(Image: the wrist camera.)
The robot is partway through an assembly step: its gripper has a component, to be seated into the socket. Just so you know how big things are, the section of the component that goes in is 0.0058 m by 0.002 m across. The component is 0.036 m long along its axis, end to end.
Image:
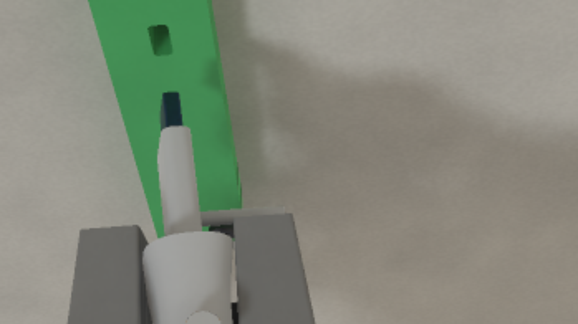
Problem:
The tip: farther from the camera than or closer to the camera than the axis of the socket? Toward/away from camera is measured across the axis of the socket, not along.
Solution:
Farther
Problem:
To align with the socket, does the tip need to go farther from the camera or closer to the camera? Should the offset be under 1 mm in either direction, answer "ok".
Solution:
Closer
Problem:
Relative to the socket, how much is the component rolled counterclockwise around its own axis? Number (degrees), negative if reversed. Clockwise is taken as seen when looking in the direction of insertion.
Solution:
-11
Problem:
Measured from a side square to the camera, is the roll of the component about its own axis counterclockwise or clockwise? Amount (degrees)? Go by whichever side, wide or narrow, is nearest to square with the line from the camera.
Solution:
Clockwise, 7°
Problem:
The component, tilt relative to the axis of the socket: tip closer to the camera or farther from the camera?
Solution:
Closer
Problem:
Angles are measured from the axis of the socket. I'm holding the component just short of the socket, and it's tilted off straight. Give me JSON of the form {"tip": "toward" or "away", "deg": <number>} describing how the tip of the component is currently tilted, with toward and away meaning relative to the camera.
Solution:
{"tip": "toward", "deg": 4}
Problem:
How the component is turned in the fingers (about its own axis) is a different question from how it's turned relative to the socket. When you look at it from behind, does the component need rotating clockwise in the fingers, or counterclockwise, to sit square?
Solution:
counterclockwise
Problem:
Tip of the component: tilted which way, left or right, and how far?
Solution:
4° to the left
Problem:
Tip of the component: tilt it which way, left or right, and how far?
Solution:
4° to the right
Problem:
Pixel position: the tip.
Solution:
x=169, y=103
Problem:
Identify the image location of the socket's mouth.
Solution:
x=160, y=40
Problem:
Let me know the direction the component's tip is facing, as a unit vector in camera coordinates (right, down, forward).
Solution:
[-0.14, -0.80, 0.59]
